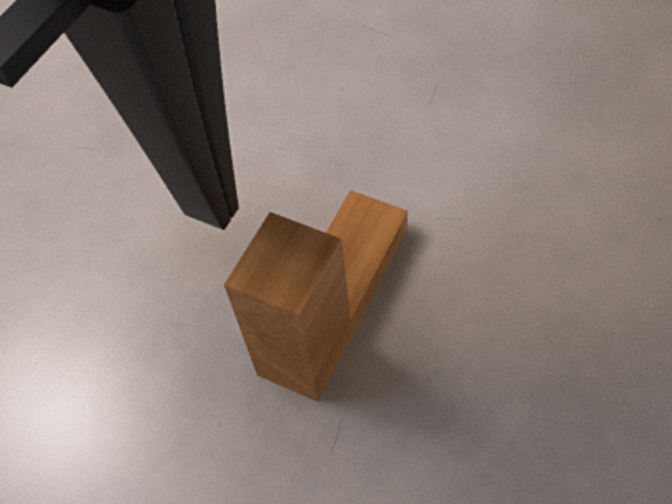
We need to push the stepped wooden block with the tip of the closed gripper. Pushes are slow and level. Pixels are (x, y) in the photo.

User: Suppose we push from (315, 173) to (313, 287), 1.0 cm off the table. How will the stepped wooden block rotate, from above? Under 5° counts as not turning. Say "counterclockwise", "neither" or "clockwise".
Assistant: clockwise
